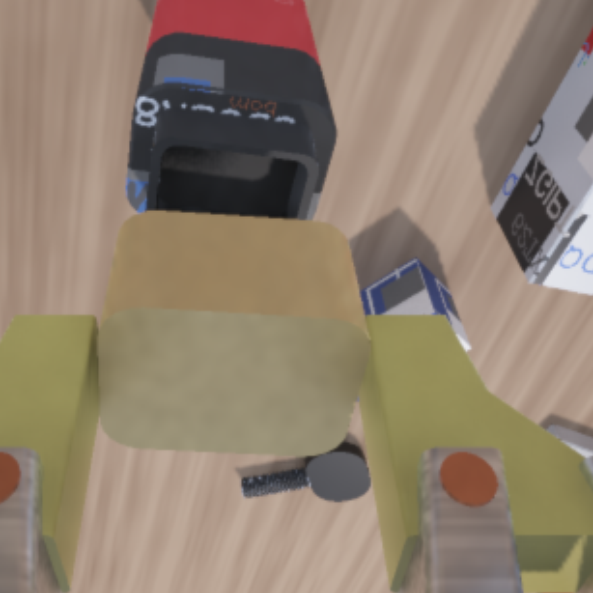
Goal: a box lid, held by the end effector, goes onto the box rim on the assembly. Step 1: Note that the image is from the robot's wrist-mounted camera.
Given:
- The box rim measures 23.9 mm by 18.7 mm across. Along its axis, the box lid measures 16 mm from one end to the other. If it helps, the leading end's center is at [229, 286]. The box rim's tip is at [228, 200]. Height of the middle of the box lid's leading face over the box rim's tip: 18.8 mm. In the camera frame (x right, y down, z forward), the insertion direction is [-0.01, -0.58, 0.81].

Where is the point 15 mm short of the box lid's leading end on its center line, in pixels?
[229, 380]

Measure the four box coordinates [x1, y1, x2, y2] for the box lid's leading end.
[117, 206, 355, 353]

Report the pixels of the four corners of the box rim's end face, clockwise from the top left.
[153, 134], [323, 157], [295, 258], [141, 239]

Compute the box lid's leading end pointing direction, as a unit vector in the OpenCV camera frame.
[0.00, -0.58, 0.81]

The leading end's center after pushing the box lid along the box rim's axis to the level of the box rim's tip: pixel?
[228, 198]

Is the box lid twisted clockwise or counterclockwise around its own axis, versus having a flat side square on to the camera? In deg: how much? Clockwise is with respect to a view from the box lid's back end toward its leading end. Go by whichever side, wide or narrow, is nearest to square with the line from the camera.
Clockwise, 5°

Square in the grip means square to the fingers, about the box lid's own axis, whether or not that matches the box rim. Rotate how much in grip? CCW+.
+5°

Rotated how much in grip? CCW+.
-5°

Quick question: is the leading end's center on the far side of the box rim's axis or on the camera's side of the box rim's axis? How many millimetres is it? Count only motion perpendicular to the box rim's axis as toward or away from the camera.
Camera's side, 0.2 mm

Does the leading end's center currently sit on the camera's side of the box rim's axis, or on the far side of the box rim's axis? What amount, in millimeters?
Camera's side, 0.2 mm

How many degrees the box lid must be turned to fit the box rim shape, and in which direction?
4° clockwise

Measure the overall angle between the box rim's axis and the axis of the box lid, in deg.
0°
